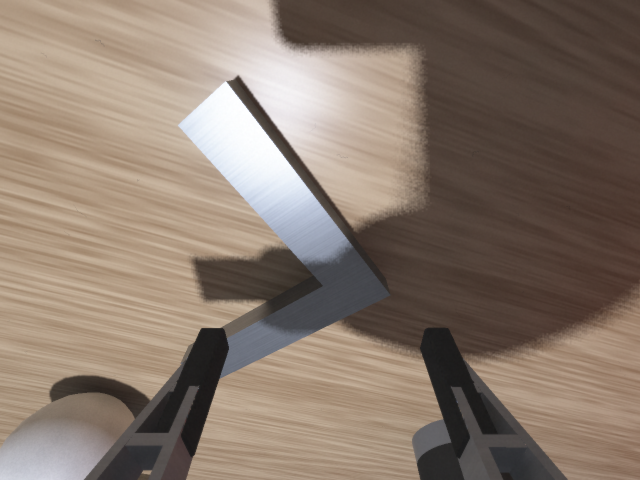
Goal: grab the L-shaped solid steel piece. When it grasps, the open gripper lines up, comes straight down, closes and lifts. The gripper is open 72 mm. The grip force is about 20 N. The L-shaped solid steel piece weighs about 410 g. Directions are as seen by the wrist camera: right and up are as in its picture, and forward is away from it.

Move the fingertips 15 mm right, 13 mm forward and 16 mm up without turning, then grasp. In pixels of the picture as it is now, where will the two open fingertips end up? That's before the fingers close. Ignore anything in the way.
[272, 288] and [446, 288]

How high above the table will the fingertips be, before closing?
20 mm

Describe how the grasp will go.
The fingers miss it, and close on air.
